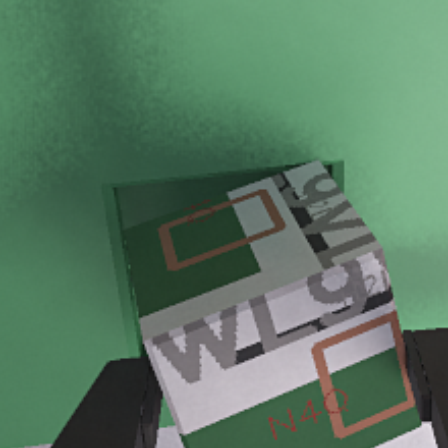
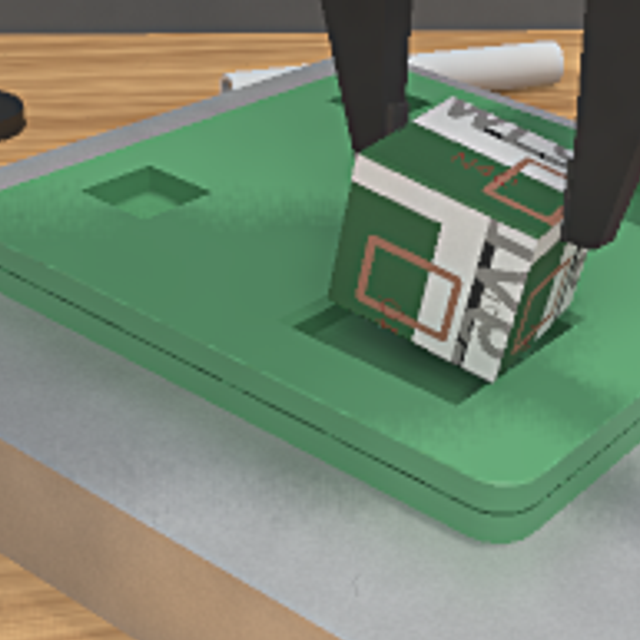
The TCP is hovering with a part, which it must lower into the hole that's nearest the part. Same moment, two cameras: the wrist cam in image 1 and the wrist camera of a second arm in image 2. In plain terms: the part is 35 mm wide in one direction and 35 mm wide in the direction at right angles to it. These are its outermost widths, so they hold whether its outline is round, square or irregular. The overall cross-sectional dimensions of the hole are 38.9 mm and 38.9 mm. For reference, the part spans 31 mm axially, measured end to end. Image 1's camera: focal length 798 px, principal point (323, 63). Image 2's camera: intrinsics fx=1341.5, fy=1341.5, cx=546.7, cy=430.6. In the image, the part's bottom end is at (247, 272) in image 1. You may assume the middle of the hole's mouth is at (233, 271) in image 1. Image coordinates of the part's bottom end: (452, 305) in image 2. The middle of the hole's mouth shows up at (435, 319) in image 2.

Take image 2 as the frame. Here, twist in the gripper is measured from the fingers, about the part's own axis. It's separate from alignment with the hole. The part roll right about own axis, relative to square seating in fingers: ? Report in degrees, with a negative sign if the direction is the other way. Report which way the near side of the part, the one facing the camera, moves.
10

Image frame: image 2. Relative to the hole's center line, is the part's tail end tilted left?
No

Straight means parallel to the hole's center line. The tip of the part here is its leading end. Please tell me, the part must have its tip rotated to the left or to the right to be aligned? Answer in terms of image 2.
To the right.

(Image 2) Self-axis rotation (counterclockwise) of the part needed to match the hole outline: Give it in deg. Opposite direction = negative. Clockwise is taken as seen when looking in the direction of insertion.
-10

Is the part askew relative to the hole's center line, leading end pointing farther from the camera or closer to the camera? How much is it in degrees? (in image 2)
3° farther

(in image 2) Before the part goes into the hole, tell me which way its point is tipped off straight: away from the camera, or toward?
Away

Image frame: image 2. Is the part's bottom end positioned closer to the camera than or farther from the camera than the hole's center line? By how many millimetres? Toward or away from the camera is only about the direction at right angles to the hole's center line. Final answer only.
0.0 mm
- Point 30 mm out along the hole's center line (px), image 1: (243, 393)
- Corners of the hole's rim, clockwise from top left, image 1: (112, 192), (334, 168), (340, 340), (139, 367)
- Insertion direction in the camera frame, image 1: [-0.15, -0.38, 0.91]
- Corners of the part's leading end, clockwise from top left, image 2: (332, 302), (418, 237), (563, 308), (490, 382)
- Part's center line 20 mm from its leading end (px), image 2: (477, 215)
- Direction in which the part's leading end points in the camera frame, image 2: [-0.27, 0.76, 0.59]
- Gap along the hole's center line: 3.3 mm
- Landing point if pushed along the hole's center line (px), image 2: (451, 320)
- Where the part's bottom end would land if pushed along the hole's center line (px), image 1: (246, 261)

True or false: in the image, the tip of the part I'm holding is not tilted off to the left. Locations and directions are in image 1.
False

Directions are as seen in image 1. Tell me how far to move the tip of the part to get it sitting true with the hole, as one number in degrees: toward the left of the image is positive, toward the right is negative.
-10°
